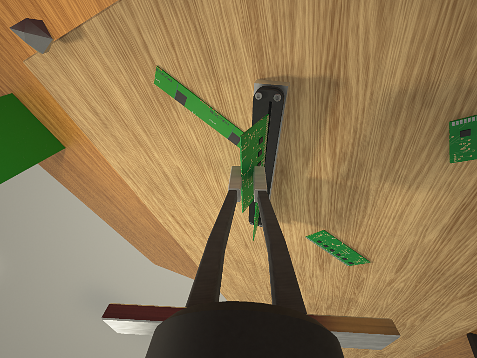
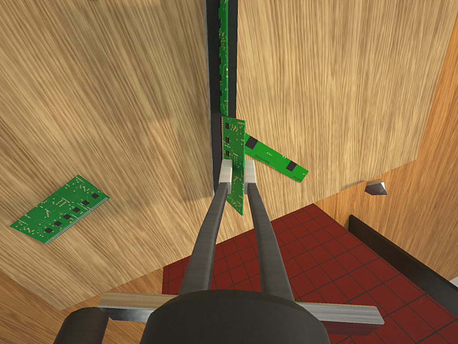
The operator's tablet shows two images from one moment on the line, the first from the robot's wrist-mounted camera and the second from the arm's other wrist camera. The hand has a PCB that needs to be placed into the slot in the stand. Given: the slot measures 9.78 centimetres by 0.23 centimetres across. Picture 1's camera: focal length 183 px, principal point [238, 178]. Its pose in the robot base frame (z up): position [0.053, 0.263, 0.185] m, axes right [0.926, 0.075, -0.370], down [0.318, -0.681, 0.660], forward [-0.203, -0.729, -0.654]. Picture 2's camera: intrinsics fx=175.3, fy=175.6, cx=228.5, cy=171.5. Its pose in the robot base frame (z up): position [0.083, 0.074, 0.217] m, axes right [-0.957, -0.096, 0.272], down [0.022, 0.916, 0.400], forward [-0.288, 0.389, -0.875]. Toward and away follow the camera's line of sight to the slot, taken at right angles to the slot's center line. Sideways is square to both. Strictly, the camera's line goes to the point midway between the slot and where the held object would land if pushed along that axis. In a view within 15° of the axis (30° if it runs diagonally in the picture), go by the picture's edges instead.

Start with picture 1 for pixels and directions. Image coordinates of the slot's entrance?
[266, 146]
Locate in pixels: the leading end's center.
[264, 158]
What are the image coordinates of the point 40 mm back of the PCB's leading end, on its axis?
[242, 181]
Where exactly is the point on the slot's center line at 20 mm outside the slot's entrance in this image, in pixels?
[262, 157]
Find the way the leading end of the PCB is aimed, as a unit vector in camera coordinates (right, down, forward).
[0.58, -0.59, 0.56]
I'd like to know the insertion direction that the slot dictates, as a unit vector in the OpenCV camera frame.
[0.29, -0.68, 0.68]
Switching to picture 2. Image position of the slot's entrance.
[222, 158]
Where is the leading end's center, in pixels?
[222, 160]
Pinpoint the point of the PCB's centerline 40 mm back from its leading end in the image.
[242, 173]
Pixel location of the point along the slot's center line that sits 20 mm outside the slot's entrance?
[224, 164]
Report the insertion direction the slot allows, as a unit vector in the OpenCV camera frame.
[-0.19, -0.41, 0.89]
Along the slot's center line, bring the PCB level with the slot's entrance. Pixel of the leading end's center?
[220, 155]
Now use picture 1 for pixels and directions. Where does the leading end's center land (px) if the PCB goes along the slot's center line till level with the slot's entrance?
[267, 149]
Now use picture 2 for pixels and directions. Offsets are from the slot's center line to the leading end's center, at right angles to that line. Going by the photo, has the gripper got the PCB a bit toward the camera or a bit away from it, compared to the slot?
A bit toward the camera, 3.7 mm.
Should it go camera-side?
No.
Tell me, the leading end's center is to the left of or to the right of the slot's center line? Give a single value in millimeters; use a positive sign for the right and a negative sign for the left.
-0.3
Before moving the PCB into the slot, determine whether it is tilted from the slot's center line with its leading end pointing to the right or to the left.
Left
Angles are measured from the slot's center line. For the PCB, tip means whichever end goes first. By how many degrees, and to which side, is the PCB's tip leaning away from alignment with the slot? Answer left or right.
17.6 degrees, left
